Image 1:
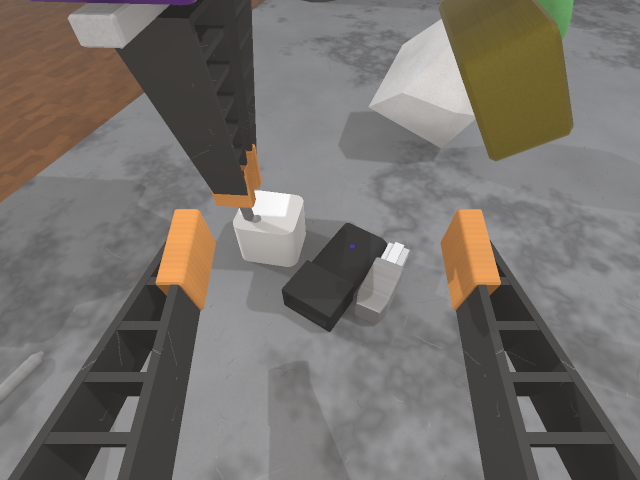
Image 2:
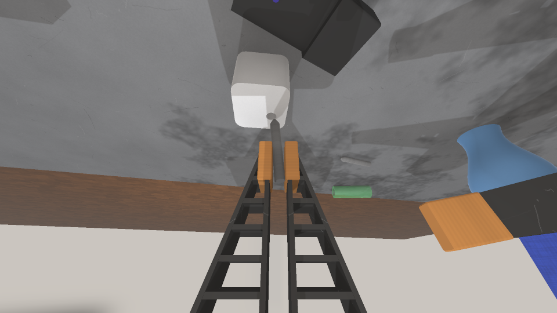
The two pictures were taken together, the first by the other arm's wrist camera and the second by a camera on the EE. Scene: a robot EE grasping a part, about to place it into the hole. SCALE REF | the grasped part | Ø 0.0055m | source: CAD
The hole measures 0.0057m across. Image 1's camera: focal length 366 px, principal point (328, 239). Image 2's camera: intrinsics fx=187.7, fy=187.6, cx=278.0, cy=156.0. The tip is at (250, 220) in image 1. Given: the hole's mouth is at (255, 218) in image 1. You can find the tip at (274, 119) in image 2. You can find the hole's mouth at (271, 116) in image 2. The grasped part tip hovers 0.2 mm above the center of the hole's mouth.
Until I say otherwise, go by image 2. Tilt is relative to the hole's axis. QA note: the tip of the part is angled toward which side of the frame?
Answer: Left
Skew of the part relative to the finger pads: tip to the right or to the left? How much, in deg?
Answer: 5° left
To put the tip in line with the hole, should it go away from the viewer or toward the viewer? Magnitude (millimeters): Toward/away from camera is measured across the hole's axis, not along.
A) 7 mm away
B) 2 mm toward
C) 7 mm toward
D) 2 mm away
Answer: B
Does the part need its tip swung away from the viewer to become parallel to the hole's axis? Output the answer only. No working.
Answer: Yes
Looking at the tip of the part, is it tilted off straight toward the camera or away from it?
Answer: Toward
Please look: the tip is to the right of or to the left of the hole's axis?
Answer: Right
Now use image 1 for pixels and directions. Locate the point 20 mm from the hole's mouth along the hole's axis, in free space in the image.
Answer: (249, 189)
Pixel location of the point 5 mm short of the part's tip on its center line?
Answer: (247, 214)
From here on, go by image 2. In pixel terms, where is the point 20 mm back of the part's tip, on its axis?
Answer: (277, 149)
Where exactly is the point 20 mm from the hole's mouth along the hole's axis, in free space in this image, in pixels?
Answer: (270, 145)
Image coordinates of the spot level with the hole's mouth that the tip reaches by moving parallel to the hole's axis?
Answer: (274, 119)
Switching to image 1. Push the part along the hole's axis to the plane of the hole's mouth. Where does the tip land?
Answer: (250, 220)
